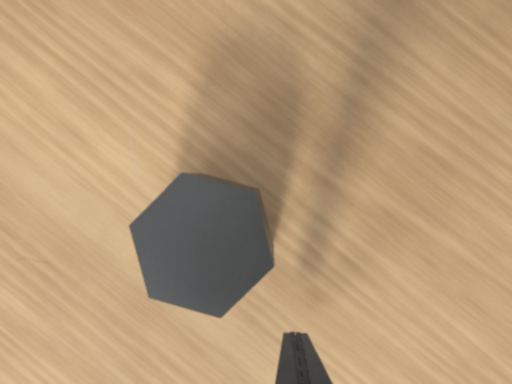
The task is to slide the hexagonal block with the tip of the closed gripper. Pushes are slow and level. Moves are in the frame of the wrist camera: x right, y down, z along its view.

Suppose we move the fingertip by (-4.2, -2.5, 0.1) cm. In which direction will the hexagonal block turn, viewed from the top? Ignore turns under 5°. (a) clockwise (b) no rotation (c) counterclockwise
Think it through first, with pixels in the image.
The push goes from (294, 340) to (190, 276).
In the image, it goes mostly left.
The center of mass is at (211, 235).
The push's line passes below the center of mass.
Pushing left, below the center of mass, turns it clockwise.
Answer: a

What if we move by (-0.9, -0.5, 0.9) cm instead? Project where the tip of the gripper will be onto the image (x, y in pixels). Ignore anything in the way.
(271, 320)
